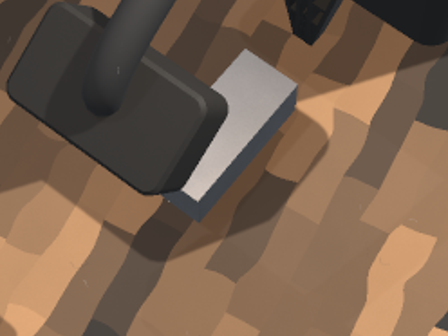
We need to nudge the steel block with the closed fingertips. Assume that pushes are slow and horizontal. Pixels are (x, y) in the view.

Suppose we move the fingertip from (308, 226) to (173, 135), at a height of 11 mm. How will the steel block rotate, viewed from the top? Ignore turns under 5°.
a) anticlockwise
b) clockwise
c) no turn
b
